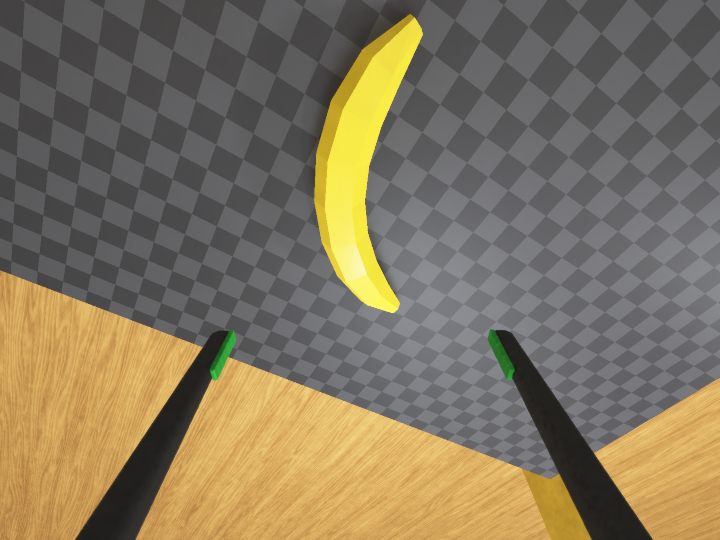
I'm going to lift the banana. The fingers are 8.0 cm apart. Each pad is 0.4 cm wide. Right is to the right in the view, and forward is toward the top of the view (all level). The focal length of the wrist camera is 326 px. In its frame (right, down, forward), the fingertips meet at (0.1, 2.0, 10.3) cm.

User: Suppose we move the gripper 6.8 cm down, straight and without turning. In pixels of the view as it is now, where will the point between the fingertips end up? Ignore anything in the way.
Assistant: (361, 241)

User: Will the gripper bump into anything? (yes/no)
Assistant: no
